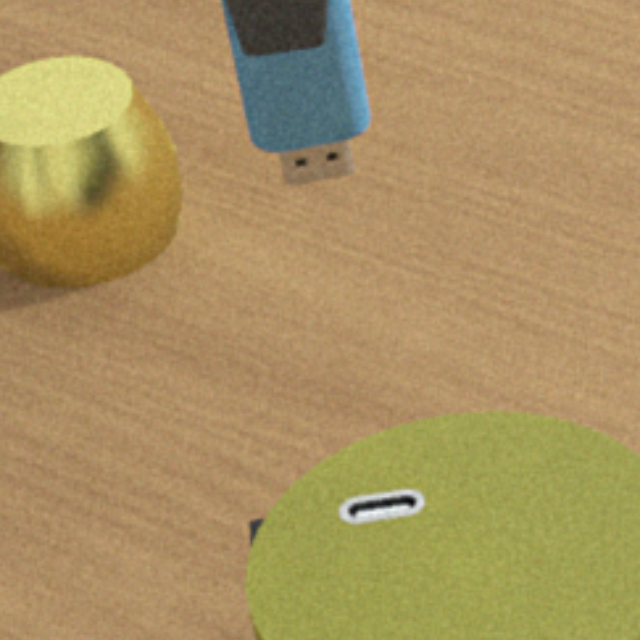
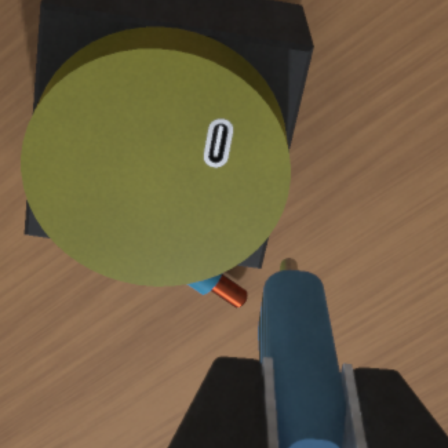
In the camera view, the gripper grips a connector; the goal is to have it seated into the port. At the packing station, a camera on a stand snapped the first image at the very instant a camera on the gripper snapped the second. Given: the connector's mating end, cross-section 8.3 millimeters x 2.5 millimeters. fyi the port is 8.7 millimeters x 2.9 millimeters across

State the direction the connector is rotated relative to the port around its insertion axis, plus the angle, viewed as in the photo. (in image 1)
counterclockwise, 4.5°
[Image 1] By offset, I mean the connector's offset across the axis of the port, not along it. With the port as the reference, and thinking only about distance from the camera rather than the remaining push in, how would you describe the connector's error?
Further from the camera than the target
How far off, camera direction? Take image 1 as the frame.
10.2 mm too far from the camera.
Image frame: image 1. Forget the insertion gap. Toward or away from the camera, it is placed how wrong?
Too far away from the camera
